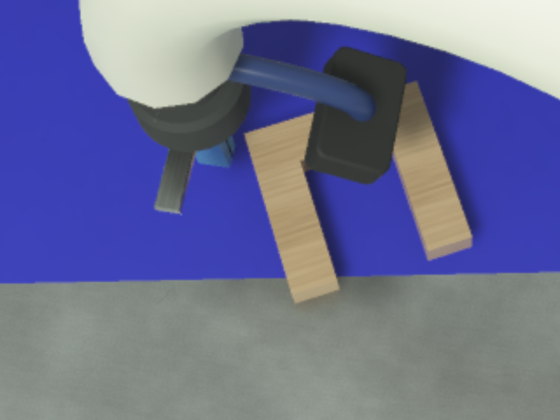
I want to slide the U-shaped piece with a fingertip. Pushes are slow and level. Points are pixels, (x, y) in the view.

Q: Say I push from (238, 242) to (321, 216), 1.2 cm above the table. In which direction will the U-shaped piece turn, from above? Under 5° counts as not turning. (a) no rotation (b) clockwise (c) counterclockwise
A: c
